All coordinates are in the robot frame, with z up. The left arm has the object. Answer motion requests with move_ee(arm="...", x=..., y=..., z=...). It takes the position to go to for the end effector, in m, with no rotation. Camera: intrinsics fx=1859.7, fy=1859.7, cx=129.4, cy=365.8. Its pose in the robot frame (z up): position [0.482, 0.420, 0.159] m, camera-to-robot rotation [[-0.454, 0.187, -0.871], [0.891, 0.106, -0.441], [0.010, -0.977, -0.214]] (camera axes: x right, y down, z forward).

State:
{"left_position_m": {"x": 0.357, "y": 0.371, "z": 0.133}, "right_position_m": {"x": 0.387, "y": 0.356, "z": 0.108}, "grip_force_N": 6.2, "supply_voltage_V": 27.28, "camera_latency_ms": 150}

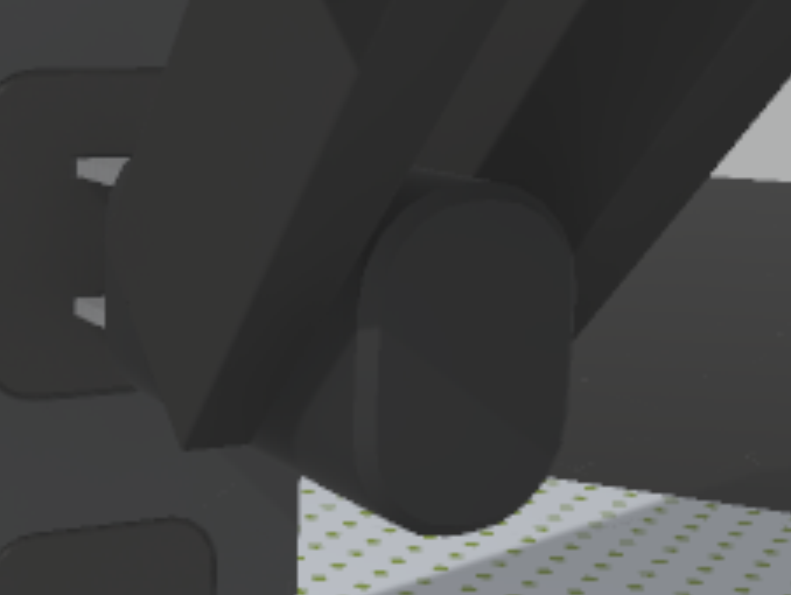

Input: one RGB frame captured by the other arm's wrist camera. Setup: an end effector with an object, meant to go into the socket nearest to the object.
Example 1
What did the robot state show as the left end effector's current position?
{"x": 0.357, "y": 0.371, "z": 0.133}
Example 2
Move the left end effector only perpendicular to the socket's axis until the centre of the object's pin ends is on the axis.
move_ee(arm="left", x=0.357, y=0.371, z=0.133)
